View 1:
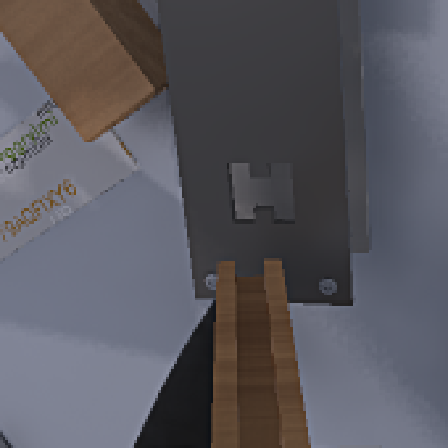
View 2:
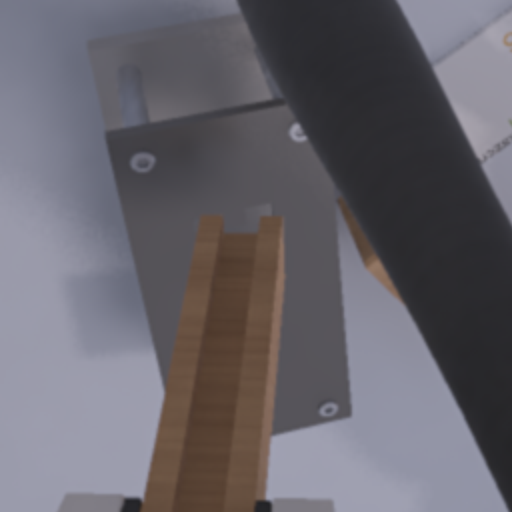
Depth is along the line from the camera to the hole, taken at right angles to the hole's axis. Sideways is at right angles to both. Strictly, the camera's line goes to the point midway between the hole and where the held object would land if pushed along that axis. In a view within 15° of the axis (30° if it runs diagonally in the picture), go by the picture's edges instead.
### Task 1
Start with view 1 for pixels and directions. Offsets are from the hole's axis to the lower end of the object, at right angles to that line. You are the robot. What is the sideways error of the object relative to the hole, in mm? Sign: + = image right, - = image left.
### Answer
+7.8 mm
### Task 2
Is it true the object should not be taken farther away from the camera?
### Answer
Yes
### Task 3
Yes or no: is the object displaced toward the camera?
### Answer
No
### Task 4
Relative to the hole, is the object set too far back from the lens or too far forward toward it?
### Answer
Too far back from the lens, 12.1 mm.
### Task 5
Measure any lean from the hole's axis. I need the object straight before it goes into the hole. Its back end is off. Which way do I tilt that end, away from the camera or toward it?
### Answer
Away from the camera.
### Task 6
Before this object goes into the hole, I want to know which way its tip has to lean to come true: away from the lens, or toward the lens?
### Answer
Toward the lens
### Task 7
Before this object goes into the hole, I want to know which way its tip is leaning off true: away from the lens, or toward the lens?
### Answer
Away from the lens
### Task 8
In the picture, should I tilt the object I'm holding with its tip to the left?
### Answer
No
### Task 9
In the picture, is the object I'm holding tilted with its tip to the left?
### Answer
Yes
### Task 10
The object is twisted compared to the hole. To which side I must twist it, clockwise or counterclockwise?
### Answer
Counterclockwise
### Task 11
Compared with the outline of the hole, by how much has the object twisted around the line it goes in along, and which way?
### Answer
Clockwise, 4°.
